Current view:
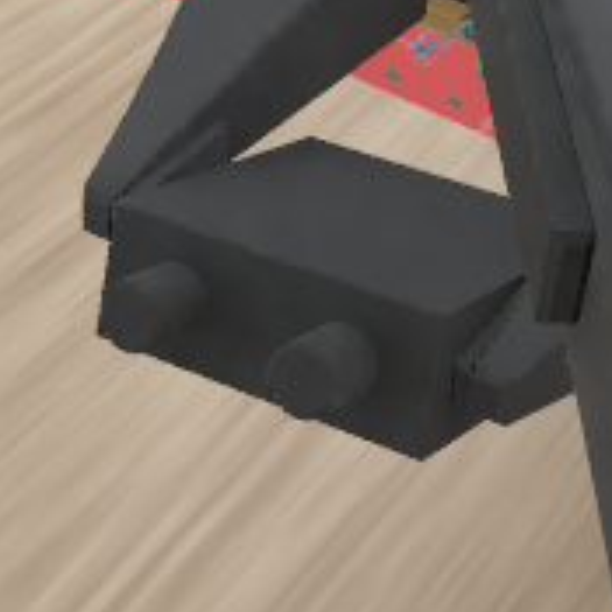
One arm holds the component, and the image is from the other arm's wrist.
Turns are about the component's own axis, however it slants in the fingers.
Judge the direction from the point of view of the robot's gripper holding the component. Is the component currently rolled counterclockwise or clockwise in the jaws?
Clockwise
